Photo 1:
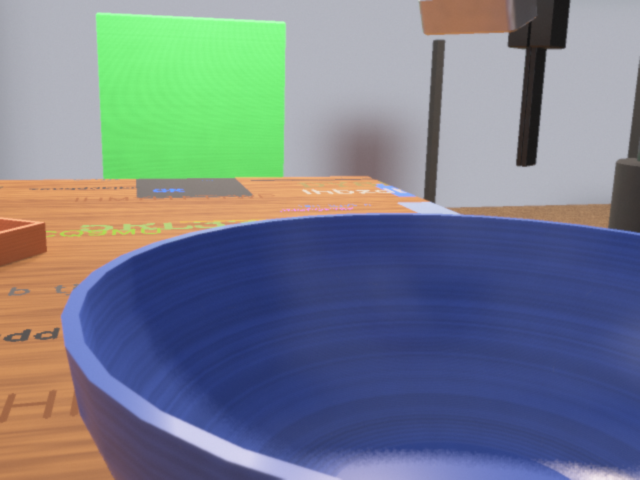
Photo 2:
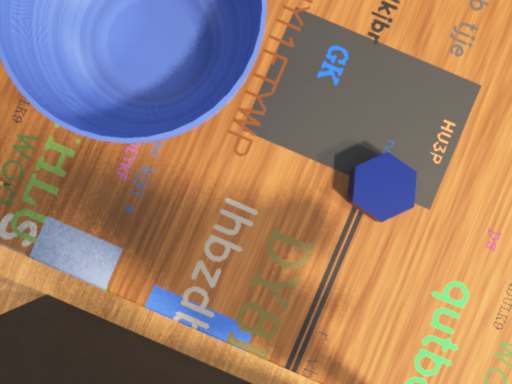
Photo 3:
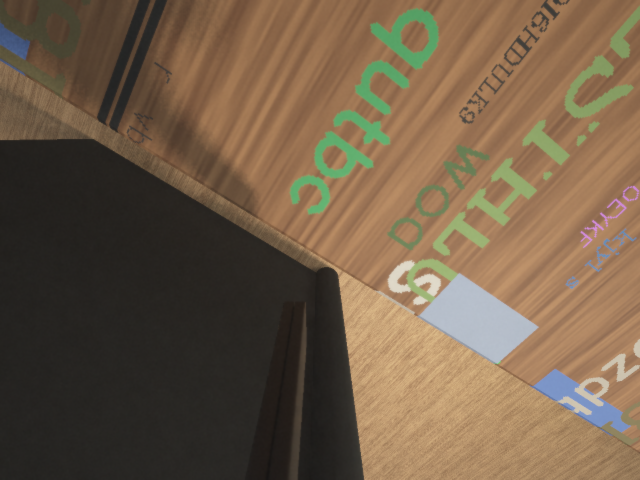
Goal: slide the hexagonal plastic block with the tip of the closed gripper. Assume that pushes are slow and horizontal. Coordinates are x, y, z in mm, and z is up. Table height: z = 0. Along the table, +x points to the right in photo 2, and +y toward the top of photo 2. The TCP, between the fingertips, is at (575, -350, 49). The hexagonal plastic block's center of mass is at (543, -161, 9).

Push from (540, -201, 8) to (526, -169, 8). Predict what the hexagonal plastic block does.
It slides, and turns clockwise by about 20° (seen from above).
